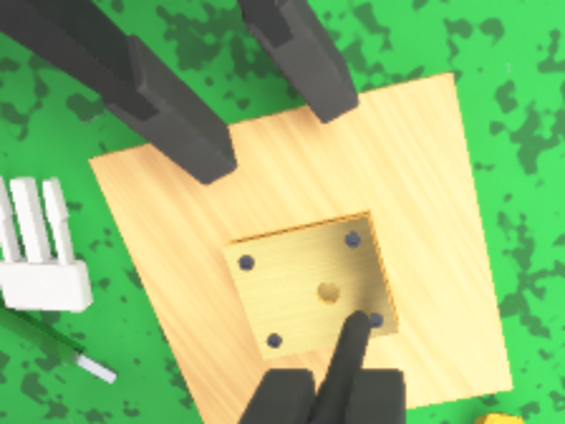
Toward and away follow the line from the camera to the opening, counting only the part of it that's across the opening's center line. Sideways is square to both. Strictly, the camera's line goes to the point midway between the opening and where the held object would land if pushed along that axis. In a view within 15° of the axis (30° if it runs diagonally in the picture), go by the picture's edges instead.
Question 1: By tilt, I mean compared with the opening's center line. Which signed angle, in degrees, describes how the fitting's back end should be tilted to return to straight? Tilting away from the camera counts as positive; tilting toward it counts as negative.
+2°
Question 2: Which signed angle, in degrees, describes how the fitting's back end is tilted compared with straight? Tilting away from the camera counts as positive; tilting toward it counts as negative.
-2°
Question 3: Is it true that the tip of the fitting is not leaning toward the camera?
Yes
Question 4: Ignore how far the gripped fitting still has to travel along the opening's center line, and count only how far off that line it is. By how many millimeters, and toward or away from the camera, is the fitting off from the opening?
3.1 mm away from the camera.
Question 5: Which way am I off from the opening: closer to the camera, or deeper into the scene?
Deeper into the scene.
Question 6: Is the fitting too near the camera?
No
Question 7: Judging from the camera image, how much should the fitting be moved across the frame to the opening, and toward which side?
11.0 mm toward the left
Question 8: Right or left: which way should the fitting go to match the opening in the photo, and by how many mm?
Left, 11.0 mm
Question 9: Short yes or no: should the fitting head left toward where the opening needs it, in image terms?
Yes
